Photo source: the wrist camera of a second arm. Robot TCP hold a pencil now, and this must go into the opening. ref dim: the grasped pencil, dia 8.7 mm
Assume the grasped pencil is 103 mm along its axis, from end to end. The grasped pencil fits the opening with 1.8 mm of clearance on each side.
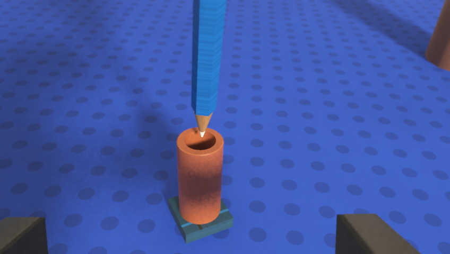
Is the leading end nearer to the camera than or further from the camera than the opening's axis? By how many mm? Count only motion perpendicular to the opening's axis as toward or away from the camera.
0.3 mm further
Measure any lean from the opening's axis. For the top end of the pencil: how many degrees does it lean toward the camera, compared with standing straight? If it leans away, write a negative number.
+16.4°
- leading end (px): (201, 136)
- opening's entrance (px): (200, 140)
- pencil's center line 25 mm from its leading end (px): (204, 91)
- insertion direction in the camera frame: [-0.04, 0.81, 0.58]
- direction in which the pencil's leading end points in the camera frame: [-0.08, 0.61, 0.79]
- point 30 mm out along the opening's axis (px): (200, 70)
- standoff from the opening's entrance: 1.7 mm
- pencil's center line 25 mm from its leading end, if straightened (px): (202, 78)
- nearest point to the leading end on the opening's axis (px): (200, 136)
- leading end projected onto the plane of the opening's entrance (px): (201, 139)
